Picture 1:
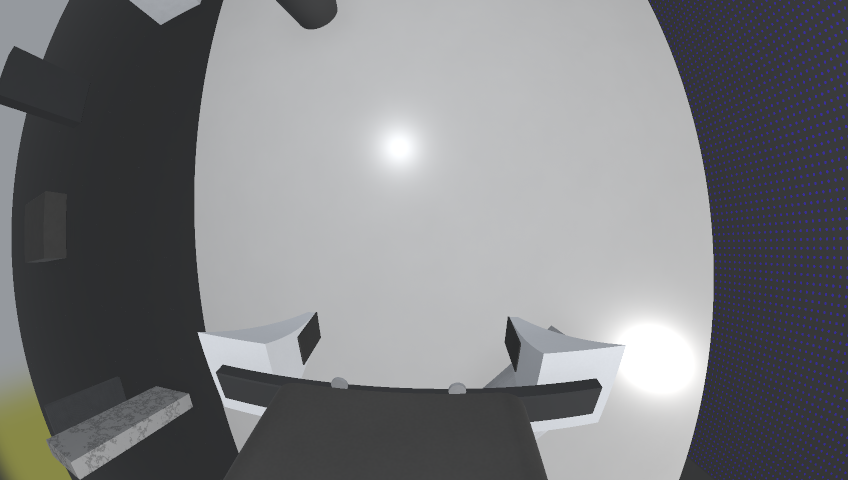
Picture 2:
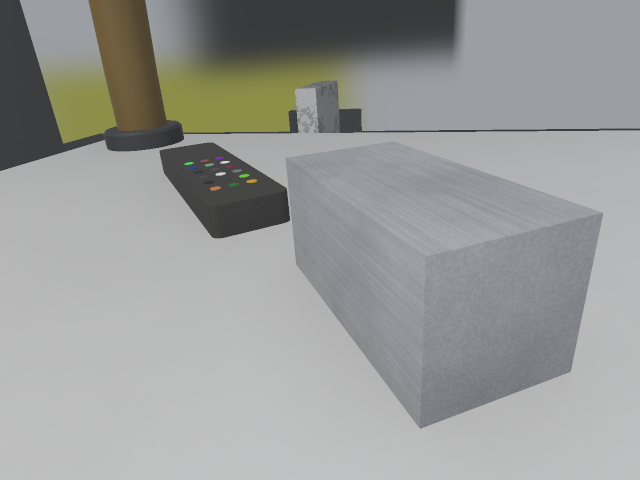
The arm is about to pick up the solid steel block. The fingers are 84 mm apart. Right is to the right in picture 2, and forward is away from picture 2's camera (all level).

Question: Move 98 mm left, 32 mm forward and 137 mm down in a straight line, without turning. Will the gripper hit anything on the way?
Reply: Yes
